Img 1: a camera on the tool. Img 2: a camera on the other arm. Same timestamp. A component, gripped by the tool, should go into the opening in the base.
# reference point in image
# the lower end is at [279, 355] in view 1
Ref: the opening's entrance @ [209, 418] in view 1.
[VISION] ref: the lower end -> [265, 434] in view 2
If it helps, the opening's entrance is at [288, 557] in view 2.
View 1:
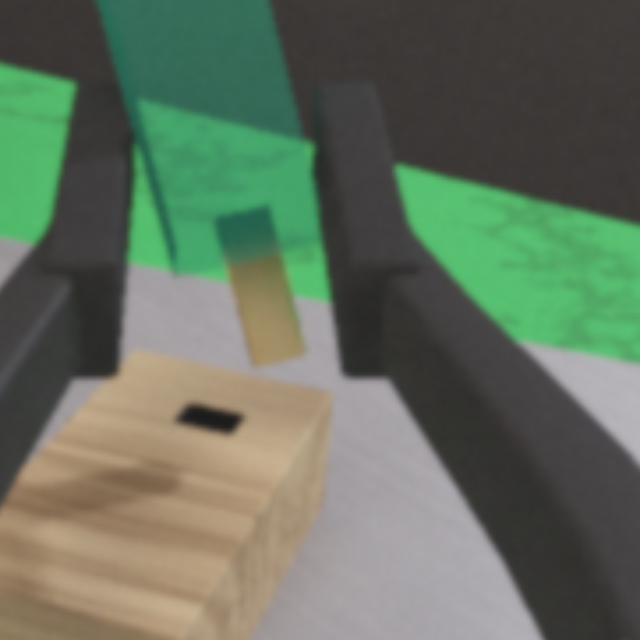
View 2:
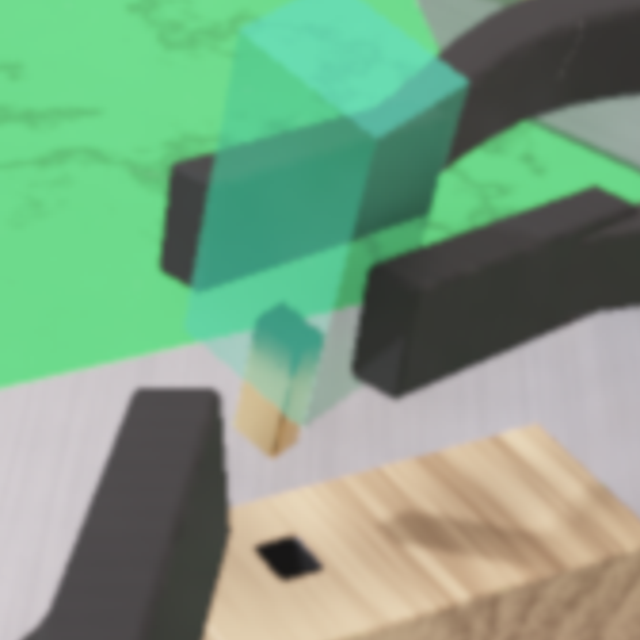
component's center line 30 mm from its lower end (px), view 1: [204, 72]
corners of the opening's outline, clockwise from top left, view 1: [189, 401], [246, 414], [231, 435], [172, 422]
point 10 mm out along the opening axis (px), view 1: [214, 333]
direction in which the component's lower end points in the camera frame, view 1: [0.25, 0.94, 0.22]
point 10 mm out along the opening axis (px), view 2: [290, 471]
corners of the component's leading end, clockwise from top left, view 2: [230, 426], [258, 406], [300, 442], [272, 462]
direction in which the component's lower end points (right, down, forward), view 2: [-0.24, 0.61, 0.75]
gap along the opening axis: 0.0096 m
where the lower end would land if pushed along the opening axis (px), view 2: [264, 515]
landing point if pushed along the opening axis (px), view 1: [272, 438]

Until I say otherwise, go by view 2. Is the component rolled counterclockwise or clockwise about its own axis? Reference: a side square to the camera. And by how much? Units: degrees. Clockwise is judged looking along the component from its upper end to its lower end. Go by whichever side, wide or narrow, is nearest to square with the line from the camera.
clockwise, 34°

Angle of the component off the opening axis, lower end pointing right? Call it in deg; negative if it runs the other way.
-8

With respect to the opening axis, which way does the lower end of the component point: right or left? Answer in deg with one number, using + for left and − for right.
8

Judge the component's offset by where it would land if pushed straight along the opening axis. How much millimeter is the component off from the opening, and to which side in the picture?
2.4 mm to the left

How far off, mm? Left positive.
2.4 mm

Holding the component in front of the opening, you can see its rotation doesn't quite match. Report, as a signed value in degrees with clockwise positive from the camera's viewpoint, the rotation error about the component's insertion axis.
-21 degrees

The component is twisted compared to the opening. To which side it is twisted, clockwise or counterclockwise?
Counterclockwise

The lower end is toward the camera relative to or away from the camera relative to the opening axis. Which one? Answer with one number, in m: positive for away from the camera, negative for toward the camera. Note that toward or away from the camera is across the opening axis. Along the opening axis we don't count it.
0.0070

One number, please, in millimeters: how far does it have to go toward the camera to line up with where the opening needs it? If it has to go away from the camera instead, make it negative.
+7.0 mm

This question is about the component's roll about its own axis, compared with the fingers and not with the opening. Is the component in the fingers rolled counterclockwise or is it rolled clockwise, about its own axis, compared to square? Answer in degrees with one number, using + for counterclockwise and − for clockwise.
-1

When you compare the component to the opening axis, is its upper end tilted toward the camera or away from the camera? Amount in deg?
toward, 17°

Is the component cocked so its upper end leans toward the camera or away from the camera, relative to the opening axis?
toward

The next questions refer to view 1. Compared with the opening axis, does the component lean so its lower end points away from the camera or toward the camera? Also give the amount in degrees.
toward, 6°
